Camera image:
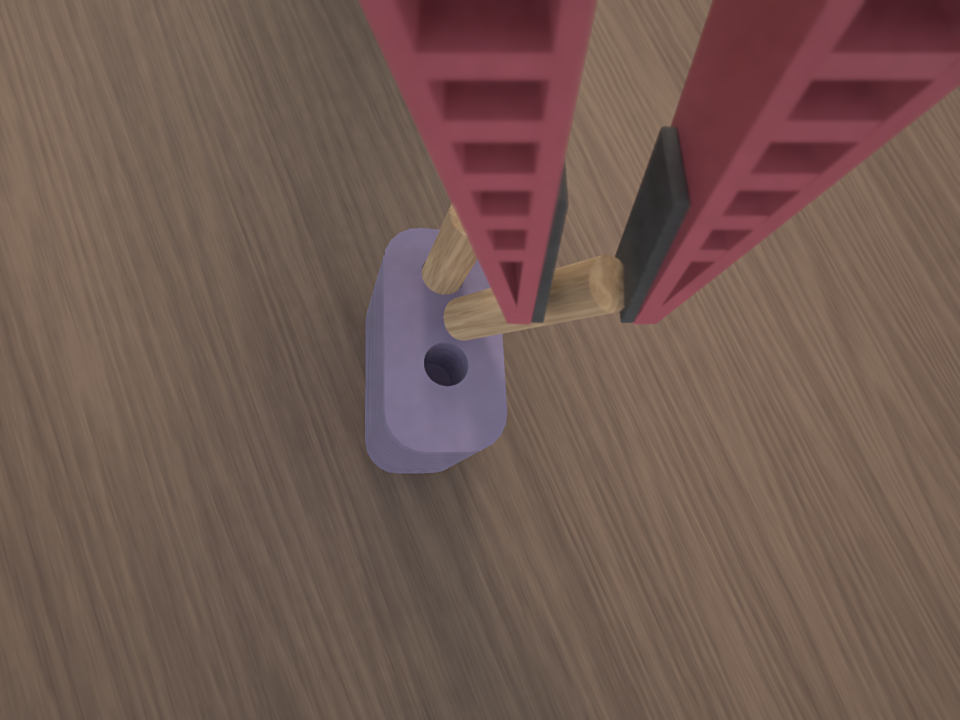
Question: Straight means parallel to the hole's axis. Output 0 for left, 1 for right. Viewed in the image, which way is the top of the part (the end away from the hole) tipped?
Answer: 1
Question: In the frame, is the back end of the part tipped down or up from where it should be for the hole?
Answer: down
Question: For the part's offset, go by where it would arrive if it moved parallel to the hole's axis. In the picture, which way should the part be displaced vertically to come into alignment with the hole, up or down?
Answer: Down
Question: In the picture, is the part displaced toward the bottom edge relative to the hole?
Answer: No
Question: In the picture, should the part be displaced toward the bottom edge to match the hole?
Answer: Yes
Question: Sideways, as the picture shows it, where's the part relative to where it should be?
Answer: Too far right
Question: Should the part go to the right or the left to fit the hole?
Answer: It should go to the left.
